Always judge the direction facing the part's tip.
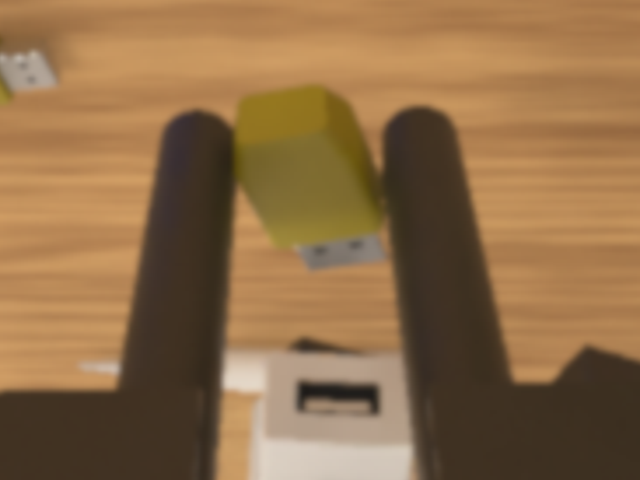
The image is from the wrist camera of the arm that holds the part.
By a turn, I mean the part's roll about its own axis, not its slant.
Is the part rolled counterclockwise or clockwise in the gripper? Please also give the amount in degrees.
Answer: 0.7 degrees clockwise
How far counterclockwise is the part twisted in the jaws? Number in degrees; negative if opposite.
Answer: -0.7
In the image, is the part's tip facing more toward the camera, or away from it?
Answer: away
